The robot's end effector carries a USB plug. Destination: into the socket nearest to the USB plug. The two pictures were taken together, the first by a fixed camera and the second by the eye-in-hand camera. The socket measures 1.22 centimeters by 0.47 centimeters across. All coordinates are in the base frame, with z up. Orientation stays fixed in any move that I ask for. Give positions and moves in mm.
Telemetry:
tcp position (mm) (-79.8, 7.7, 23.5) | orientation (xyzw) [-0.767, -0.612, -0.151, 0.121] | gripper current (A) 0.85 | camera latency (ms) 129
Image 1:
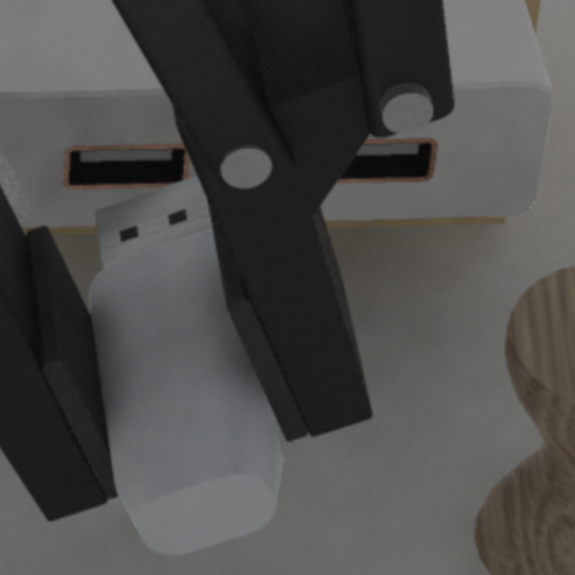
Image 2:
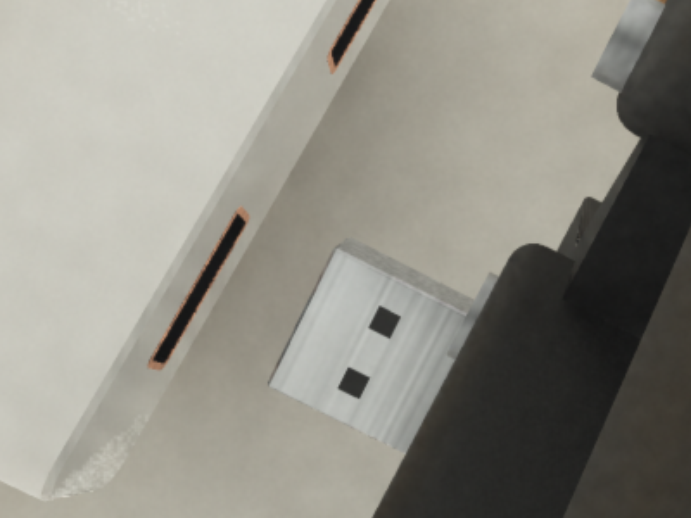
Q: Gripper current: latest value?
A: 0.85 A
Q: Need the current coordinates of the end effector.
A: (-79.8, 7.7, 23.5)
